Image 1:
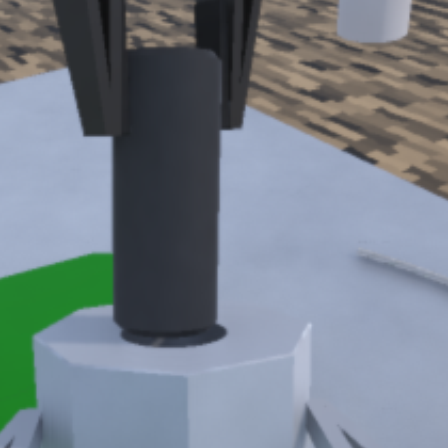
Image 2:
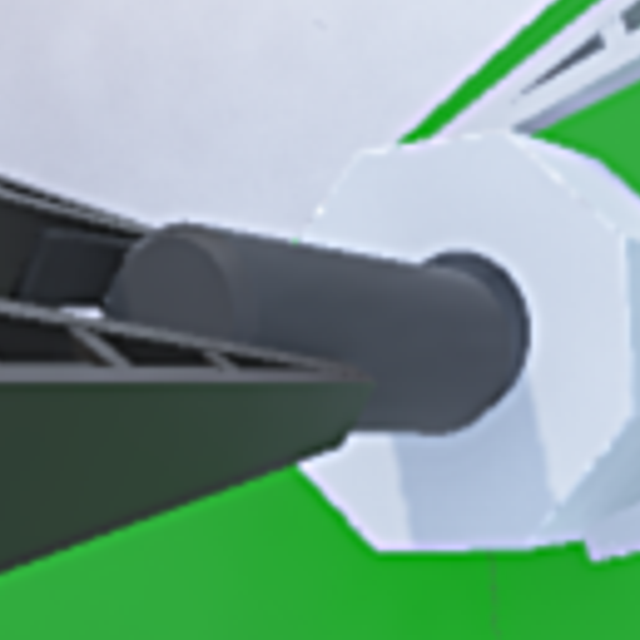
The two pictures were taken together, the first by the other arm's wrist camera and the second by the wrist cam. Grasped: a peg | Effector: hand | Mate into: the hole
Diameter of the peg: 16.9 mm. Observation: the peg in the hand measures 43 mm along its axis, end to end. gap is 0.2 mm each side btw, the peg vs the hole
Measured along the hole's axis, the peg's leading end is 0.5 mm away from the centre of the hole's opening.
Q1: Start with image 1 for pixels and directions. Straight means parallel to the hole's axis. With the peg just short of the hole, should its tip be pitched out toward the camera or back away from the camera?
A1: Back away from the camera
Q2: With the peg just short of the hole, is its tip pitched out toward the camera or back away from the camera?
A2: Out toward the camera
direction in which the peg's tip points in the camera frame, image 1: [-0.01, 0.98, 0.20]
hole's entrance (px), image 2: [455, 334]
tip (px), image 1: [165, 327]
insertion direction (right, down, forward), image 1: [0.02, 0.97, 0.23]
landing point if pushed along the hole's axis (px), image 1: [165, 329]
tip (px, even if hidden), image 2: [445, 352]
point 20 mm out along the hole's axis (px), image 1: [170, 208]
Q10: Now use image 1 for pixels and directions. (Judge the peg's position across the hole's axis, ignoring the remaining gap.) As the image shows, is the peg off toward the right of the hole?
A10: No
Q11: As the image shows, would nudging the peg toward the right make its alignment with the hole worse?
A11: No
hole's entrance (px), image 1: [173, 332]
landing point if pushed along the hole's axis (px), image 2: [447, 353]
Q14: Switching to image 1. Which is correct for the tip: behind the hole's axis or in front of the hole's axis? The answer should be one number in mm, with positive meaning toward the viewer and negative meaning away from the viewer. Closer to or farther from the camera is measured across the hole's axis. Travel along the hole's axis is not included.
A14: -1
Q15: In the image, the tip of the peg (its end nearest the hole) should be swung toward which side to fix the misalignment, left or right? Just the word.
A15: right
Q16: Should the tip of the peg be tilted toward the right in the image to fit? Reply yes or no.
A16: yes
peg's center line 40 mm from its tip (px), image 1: [166, 72]
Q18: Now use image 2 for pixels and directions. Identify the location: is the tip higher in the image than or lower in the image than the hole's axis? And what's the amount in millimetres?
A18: lower, 2 mm
